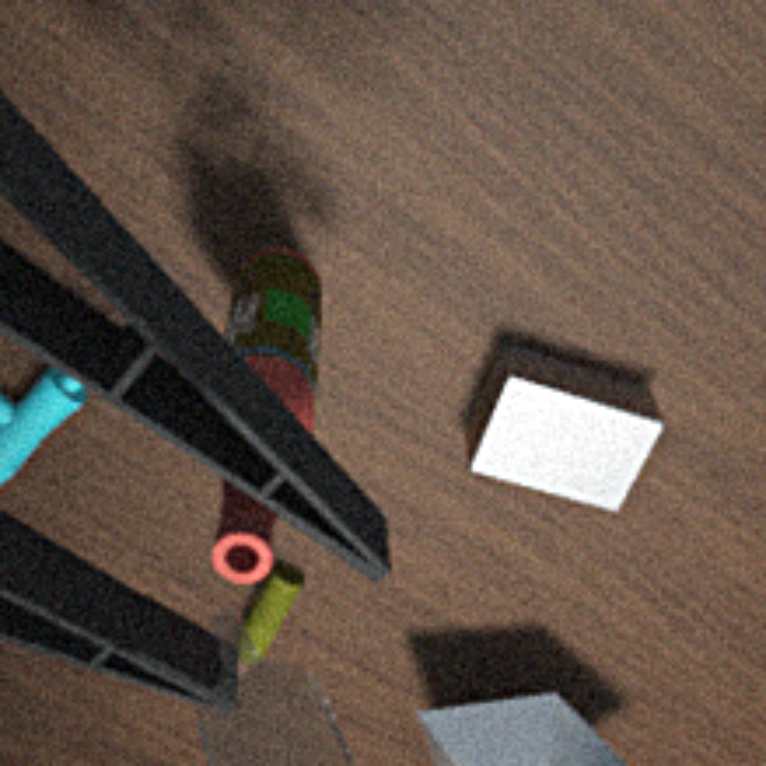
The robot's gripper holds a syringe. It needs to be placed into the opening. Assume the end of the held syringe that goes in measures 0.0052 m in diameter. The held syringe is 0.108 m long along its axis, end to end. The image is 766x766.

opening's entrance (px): (242, 558)
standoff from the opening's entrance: 4.17 cm
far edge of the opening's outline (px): (240, 573)
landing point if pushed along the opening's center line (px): (247, 469)
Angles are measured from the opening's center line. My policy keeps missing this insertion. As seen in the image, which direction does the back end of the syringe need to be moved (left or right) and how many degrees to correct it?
Left, 18 degrees
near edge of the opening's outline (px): (244, 544)
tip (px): (225, 620)
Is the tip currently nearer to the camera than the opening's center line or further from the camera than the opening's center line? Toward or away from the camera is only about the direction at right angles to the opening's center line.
nearer
